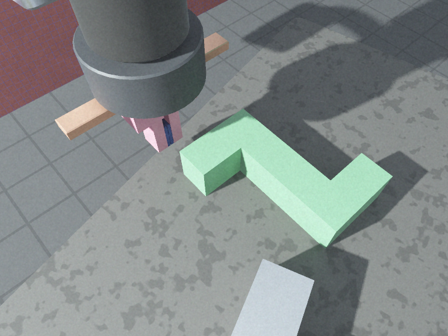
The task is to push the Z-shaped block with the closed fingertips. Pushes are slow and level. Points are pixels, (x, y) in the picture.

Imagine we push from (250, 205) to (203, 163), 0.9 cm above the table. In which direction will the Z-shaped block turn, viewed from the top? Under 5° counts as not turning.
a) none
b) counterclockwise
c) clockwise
c
